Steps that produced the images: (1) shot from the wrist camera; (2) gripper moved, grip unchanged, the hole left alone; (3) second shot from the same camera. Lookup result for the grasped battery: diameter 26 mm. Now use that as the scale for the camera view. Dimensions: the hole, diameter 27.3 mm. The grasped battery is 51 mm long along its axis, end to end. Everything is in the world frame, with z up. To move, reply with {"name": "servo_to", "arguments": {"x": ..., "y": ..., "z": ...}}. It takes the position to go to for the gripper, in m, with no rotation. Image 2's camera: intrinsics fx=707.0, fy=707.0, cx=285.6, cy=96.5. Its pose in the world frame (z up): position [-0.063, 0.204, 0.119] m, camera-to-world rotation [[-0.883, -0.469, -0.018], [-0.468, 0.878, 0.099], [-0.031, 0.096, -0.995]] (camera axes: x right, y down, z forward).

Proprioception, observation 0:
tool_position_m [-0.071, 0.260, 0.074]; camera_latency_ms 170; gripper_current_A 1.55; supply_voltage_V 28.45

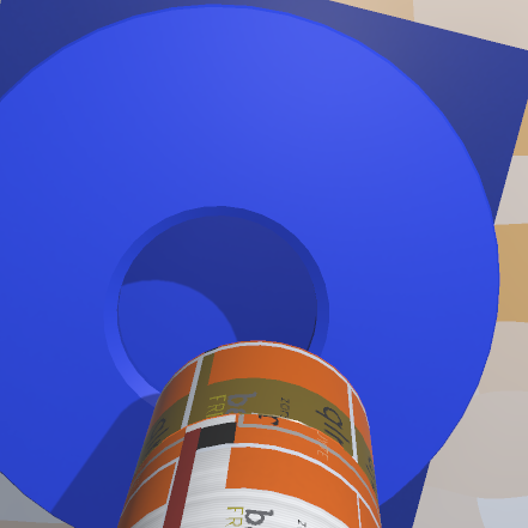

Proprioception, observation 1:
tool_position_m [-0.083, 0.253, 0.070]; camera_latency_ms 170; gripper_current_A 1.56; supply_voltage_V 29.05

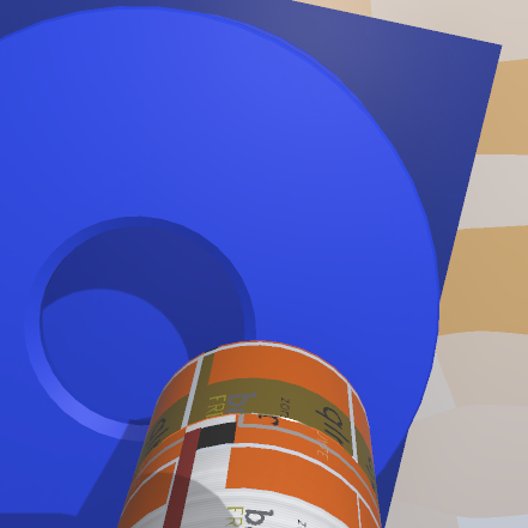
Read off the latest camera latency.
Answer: 170 ms

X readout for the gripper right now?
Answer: -0.083 m

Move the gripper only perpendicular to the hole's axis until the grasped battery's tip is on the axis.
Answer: {"name": "servo_to", "arguments": {"x": -0.064, "y": 0.253, "z": 0.070}}

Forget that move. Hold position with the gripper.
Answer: {"name": "servo_to", "arguments": {"x": -0.083, "y": 0.253, "z": 0.070}}
